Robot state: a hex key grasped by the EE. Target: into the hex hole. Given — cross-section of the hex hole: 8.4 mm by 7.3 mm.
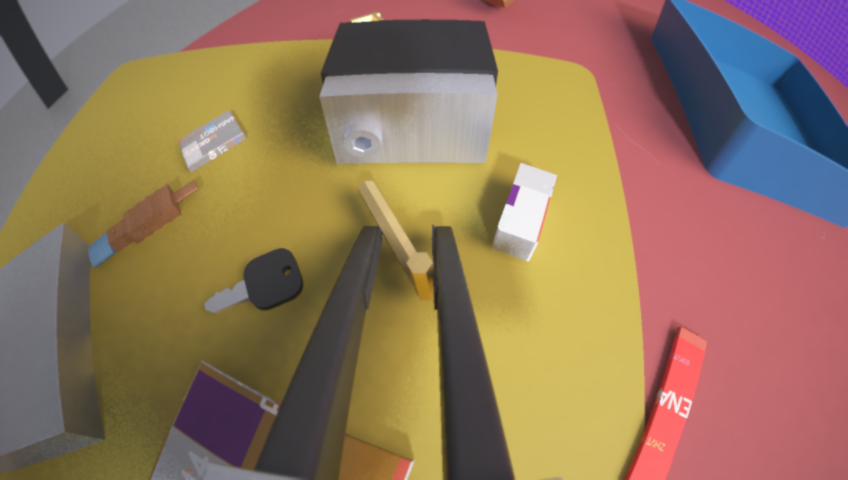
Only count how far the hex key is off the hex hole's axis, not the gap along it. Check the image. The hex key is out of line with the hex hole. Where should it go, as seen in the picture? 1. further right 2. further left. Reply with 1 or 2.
2
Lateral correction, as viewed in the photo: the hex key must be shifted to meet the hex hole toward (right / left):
Left
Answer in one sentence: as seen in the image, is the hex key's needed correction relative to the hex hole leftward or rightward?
Its needed correction is leftward.
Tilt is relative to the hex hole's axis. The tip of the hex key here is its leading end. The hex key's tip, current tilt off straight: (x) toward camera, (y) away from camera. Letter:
y
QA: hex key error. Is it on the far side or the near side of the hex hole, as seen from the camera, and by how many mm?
Far side, 9 mm
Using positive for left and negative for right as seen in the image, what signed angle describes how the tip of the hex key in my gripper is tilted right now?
27°
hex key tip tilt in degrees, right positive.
-27
